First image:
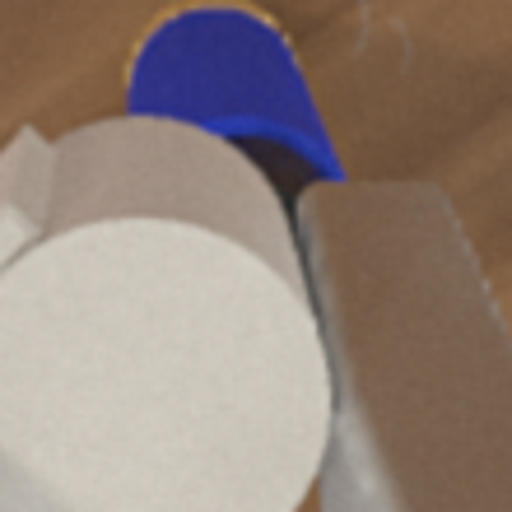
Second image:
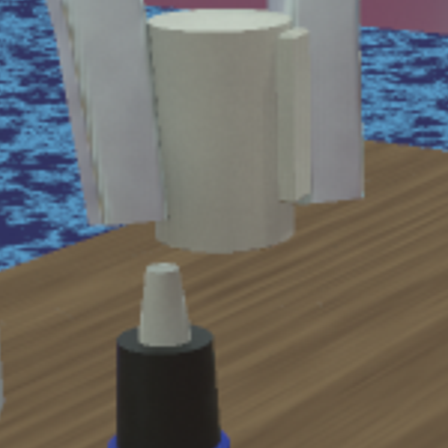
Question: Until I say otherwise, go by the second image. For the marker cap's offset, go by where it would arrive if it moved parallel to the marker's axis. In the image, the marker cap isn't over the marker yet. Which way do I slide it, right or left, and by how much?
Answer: Left, 9.2 mm
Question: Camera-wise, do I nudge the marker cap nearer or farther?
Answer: farther
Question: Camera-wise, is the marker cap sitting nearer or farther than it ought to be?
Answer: nearer
